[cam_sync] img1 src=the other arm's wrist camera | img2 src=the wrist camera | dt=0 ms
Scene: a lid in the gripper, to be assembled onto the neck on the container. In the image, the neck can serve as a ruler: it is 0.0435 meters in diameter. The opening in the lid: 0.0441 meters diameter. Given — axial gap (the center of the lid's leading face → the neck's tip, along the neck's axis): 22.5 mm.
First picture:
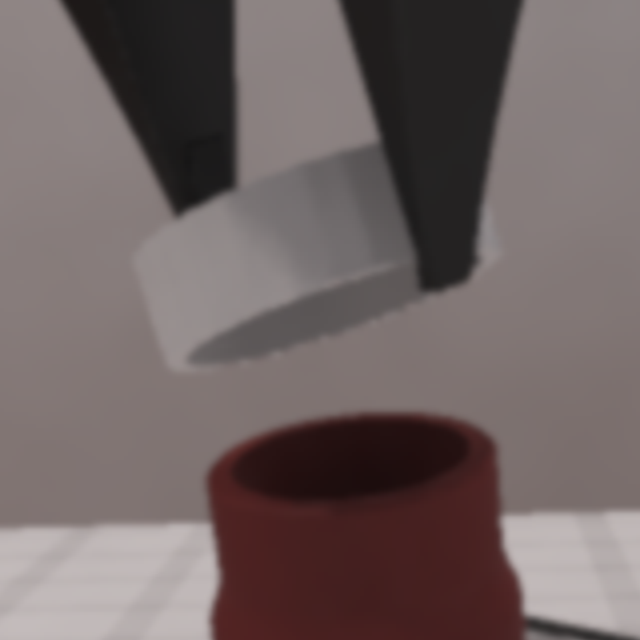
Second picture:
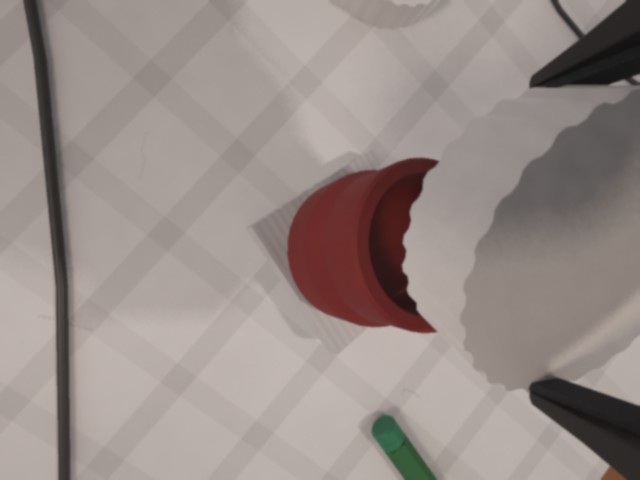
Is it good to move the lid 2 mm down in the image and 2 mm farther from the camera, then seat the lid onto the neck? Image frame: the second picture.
Not yet. That move goes the wrong way. Swing the lid's back end 25° up in the image and 6° farther from the camera, pivoting on its leading end. Shift the lid 2 mm down in the image and 2 mm closer to the camera. Then slide it straight on.

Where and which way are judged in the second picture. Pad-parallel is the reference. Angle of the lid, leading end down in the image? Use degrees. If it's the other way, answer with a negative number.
-22

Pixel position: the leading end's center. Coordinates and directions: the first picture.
(333, 312)

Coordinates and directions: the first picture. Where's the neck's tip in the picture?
(349, 457)

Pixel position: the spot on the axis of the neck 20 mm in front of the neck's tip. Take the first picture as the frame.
(336, 324)

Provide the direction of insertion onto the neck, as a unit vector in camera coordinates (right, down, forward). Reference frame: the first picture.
[0.13, 0.88, 0.46]

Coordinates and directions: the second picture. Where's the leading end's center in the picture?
(519, 228)

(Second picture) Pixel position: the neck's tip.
(431, 244)

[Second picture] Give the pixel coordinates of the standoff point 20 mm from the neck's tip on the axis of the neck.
(501, 239)

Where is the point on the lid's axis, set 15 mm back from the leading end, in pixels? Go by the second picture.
(597, 262)

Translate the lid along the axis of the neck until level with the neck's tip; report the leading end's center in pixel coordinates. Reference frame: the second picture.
(437, 236)

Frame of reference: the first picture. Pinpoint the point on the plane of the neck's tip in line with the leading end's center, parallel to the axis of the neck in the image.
(348, 463)

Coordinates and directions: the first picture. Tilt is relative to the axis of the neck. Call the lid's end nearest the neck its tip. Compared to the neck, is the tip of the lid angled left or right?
Right.

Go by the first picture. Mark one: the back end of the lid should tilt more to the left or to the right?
right

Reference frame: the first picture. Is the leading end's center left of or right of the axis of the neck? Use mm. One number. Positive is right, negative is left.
0
